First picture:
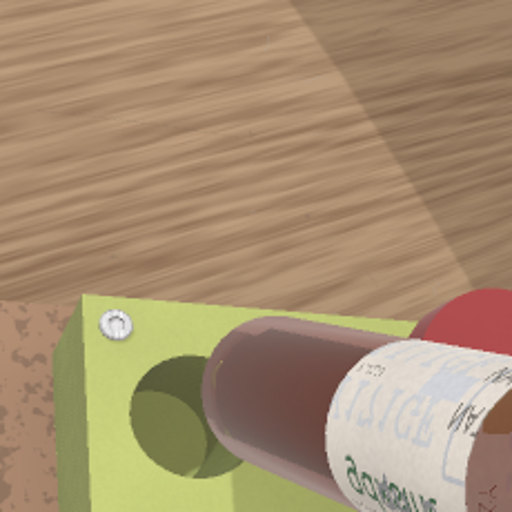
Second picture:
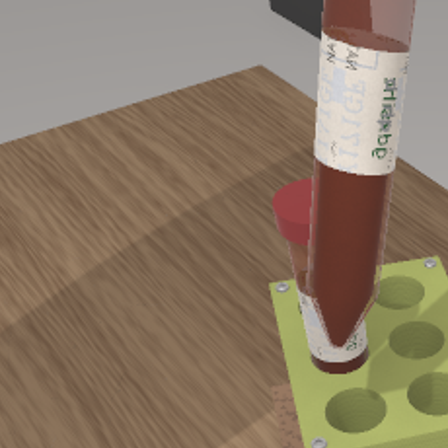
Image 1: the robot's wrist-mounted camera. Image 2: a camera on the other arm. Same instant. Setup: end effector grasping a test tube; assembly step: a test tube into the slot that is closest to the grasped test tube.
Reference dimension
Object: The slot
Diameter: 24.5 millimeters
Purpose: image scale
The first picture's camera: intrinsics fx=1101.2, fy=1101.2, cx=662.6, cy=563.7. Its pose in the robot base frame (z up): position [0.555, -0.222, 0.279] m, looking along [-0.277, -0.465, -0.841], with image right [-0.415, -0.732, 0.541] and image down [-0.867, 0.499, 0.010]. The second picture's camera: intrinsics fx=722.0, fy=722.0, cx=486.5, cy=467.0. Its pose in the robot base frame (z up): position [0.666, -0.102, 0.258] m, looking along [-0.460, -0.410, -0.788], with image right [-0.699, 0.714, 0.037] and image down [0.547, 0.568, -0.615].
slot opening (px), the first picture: [197, 417]
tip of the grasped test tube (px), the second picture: [337, 344]
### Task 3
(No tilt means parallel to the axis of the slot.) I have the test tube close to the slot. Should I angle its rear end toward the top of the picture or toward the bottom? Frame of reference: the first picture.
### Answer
Top
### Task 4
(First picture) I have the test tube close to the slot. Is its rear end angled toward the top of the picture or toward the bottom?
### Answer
Bottom
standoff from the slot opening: 36.4 mm
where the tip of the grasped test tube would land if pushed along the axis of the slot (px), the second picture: [349, 413]
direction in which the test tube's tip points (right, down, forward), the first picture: [-0.65, -0.23, 0.72]
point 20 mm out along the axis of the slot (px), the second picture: [350, 373]
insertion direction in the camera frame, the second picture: [-0.04, 0.62, 0.79]
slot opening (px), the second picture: [355, 410]
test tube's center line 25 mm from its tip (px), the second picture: [343, 280]
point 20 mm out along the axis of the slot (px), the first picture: [217, 405]
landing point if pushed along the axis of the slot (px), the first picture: [190, 401]
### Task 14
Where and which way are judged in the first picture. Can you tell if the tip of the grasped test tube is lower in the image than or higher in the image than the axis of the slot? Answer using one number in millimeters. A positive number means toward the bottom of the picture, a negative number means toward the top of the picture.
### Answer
-2.9
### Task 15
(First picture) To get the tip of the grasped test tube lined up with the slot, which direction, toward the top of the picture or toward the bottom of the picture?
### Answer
down
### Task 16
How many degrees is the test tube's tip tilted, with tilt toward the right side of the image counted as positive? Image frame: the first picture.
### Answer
-9°
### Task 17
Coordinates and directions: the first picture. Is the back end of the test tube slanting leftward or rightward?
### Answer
It slants rightward.
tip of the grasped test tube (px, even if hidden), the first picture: [228, 377]
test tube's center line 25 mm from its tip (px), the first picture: [288, 395]
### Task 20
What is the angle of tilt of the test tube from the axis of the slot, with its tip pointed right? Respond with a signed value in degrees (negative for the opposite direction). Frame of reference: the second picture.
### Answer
-13
